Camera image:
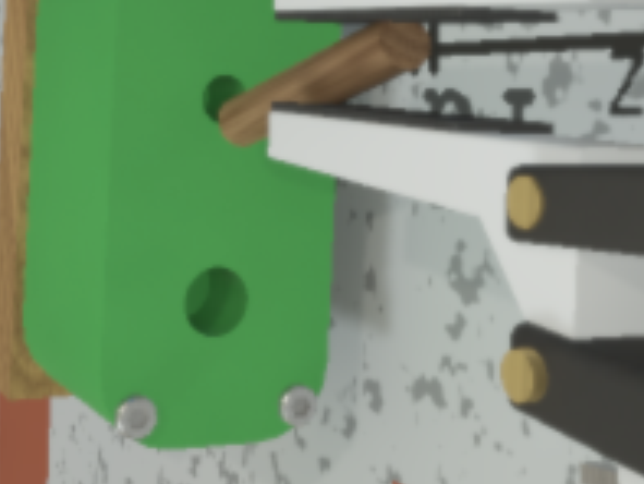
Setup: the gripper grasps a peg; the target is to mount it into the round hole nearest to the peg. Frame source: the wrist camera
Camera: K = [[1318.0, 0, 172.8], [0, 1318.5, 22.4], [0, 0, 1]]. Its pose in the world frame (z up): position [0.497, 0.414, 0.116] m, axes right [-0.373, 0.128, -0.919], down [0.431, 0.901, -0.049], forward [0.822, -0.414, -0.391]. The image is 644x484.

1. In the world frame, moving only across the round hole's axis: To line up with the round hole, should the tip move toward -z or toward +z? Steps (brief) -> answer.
Move toward the bottom of the picture ≈ -3.0 mm, along [0.42, 0.90, 0.09]
Move further from the camera ≈ 1.0 mm, along [0.04, 0.08, -1.00]
z: -3.0 × 0.09 + 1.0 × -1.0 = -1.3 mm
Answer: -z
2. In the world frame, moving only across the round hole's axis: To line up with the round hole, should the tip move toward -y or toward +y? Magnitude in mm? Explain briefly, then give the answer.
Move toward the bottom of the picture ≈ -3.0 mm, along [0.42, 0.90, 0.09]
Move further from the camera ≈ 1.0 mm, along [0.04, 0.08, -1.00]
y: -3.0 × 0.9 + 1.0 × 0.08 = -2.6 mm
Answer: -y, 2.6 mm
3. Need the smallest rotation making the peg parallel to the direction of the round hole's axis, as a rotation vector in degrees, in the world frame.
[1, 1, -17]
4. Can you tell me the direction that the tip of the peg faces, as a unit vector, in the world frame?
[0.99, -0.15, 0.02]
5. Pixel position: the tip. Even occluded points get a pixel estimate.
(240, 122)
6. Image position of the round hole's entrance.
(224, 99)
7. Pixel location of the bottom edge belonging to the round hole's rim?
(221, 124)
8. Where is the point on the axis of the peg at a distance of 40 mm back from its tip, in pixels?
(394, 45)
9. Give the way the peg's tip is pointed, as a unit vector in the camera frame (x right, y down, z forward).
[-0.41, 0.29, 0.86]
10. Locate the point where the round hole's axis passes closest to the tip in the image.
(249, 102)
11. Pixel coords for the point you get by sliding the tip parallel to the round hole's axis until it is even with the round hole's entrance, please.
(216, 118)
